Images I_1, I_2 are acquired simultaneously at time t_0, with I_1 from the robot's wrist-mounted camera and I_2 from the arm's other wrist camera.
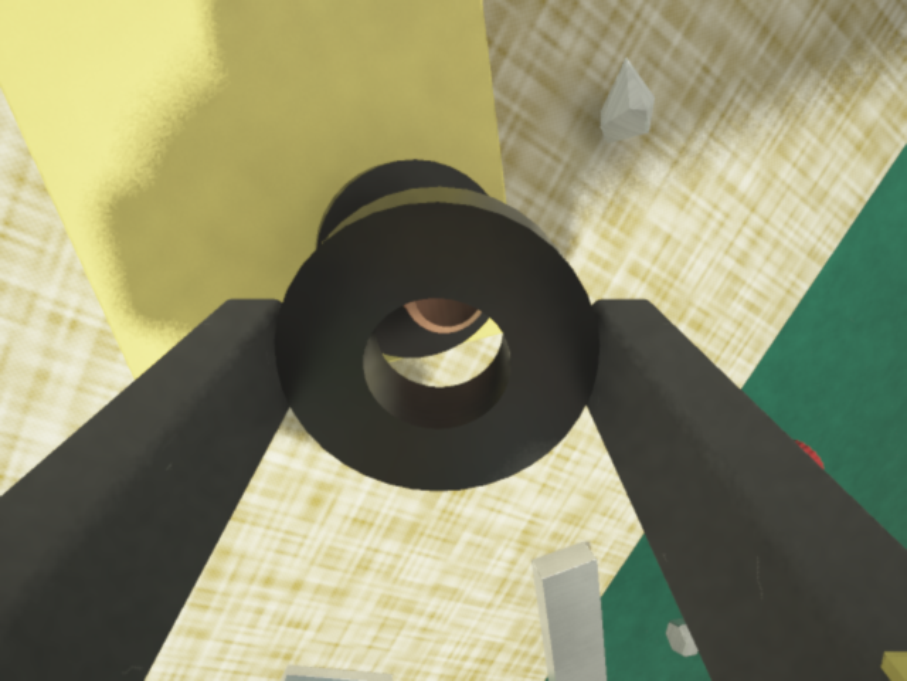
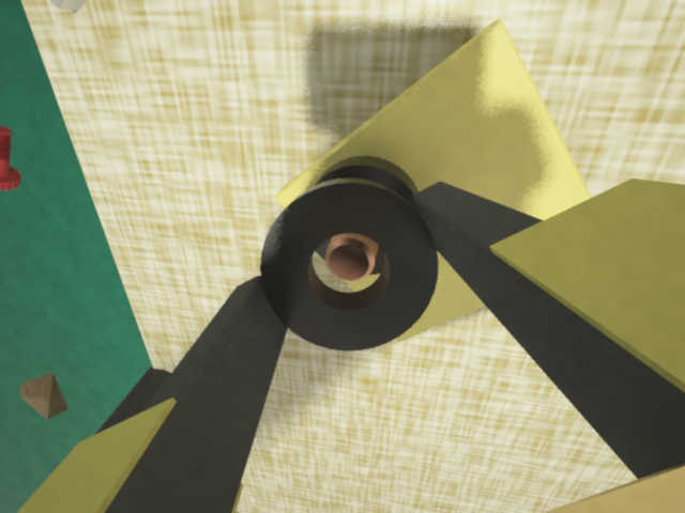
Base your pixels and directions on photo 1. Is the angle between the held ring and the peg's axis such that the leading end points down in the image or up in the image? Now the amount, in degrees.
Up, 7°

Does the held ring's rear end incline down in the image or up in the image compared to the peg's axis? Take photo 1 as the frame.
Down

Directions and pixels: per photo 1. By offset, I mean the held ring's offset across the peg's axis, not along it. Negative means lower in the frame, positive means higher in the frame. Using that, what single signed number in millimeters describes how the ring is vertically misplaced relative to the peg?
-5.8 mm

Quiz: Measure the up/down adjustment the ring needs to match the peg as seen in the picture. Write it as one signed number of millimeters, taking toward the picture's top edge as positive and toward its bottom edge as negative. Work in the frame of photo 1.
+5.8 mm

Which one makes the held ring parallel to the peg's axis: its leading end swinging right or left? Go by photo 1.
Left

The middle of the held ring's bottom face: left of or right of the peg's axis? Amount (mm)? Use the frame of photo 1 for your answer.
Left, 4.7 mm

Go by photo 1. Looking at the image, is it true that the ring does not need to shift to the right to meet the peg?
No
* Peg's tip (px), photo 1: [449, 292]
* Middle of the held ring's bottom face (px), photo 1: [439, 331]
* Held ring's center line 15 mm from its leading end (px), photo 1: [437, 366]
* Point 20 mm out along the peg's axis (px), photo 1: [478, 315]
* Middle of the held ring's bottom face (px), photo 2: [348, 258]
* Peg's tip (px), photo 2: [348, 262]
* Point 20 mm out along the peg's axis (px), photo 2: [339, 292]
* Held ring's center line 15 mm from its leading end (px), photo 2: [349, 272]
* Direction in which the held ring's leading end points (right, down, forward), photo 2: [0.01, -0.32, 0.95]
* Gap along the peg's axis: 9.3 mm
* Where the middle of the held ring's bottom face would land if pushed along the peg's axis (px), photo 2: [352, 246]
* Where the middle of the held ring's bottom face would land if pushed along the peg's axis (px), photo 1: [429, 319]
